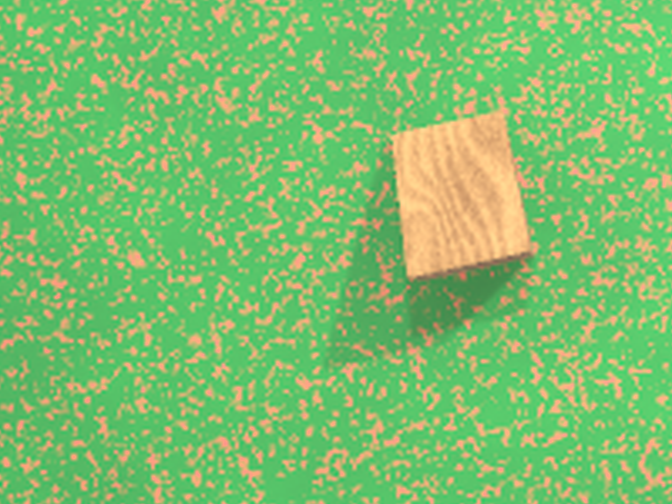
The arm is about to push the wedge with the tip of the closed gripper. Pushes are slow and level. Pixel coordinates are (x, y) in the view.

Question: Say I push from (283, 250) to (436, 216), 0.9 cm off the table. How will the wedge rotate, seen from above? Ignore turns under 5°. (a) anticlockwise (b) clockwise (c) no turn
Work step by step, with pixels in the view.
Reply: In the view, it goes mostly right.
The center of mass is at (464, 212).
The push's line passes through the center of mass.
Pushing right, through the center of mass, slides it with almost no turn.
Answer: c
